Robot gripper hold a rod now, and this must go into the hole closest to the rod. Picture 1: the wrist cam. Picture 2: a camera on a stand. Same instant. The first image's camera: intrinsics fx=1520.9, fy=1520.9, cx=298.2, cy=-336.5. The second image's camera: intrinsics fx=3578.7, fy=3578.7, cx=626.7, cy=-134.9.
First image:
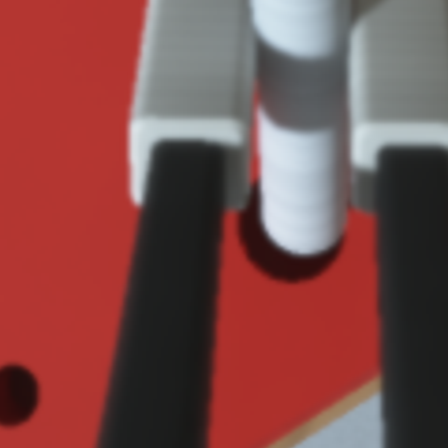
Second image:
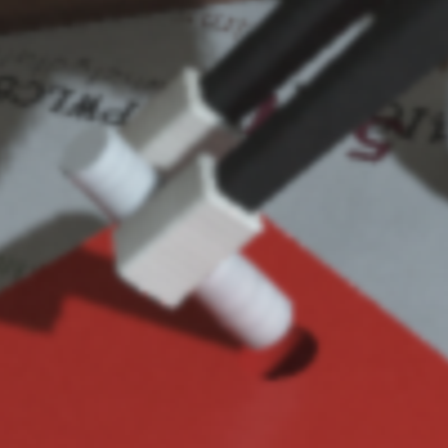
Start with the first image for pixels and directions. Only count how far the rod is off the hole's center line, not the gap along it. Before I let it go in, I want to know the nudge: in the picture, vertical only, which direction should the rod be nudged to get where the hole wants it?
Down
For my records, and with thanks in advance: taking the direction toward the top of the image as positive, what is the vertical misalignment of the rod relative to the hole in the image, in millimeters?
+0.6 mm
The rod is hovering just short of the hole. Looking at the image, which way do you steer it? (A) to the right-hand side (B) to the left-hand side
B
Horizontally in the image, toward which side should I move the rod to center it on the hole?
The left.
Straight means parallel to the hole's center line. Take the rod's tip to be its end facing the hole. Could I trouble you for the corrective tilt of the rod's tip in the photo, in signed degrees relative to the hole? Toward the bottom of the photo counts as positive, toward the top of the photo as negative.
-30°
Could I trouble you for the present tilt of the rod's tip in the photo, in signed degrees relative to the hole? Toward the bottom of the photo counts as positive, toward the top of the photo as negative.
+30°
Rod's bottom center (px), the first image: [305, 216]
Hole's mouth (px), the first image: [292, 223]
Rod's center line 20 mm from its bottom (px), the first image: [303, 84]
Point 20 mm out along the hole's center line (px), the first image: [292, 221]
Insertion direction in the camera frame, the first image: [0.00, 0.35, 0.94]
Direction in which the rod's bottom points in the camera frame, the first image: [0.01, 0.77, 0.64]
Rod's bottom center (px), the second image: [268, 324]
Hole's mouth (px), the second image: [276, 350]
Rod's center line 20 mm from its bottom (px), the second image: [174, 234]
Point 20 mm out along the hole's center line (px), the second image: [262, 229]
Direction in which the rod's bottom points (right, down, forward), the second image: [0.50, 0.62, 0.60]
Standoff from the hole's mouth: 3.5 mm
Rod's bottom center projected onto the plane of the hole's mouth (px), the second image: [270, 345]
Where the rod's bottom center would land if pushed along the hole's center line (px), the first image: [305, 216]
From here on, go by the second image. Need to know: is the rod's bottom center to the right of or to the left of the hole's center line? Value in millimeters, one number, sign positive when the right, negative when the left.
-0.7
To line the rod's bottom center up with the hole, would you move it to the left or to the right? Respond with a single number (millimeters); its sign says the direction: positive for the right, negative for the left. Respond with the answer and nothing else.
0.7
